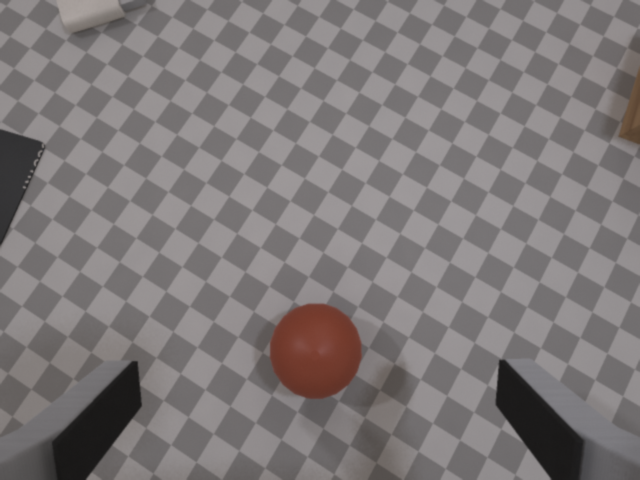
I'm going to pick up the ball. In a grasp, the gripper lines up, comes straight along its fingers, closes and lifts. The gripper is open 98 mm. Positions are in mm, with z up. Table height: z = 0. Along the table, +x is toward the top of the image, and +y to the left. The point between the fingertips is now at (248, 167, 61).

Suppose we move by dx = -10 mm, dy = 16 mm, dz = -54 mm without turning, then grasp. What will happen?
A finger catches its edge, and pushes it aside.

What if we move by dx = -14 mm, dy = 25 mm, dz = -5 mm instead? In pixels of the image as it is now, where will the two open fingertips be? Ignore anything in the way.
(56, 430) and (402, 429)

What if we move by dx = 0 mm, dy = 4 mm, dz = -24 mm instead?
(160, 369) and (452, 368)

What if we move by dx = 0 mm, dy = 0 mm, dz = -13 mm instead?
(160, 374) and (476, 373)

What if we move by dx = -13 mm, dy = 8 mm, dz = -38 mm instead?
(164, 400) and (432, 399)
